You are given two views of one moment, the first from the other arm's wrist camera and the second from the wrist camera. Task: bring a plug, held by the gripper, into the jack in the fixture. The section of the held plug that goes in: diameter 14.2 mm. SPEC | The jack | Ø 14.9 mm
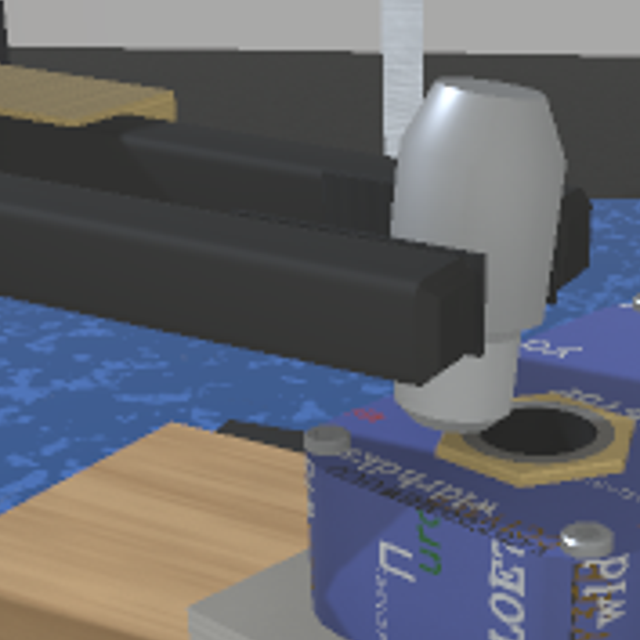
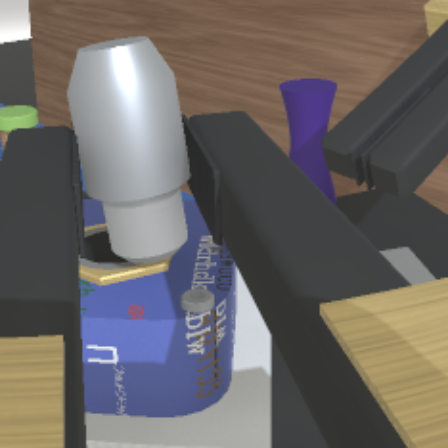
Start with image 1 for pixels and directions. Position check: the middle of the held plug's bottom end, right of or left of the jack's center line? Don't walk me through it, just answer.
left
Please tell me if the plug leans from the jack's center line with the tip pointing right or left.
left
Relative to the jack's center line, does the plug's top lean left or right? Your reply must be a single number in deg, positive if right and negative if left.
7
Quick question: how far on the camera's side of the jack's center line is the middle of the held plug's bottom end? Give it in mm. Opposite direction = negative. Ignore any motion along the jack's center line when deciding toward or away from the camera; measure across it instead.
2
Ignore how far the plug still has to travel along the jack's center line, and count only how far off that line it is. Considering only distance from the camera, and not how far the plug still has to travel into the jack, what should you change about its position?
Move it farther from the camera
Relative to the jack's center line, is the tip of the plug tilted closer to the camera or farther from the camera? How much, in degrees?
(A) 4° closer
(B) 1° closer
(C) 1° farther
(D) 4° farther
A
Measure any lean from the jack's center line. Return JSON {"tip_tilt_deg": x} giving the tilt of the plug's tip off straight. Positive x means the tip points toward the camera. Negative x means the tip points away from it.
{"tip_tilt_deg": 4}
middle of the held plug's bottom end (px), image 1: (450, 418)
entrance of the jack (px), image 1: (537, 430)
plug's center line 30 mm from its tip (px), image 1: (480, 172)
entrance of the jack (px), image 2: (114, 246)
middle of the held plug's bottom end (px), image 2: (151, 251)
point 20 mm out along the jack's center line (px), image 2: (106, 152)
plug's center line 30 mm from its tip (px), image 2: (122, 96)
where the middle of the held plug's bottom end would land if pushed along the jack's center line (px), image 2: (152, 263)
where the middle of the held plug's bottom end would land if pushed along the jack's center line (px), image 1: (450, 437)
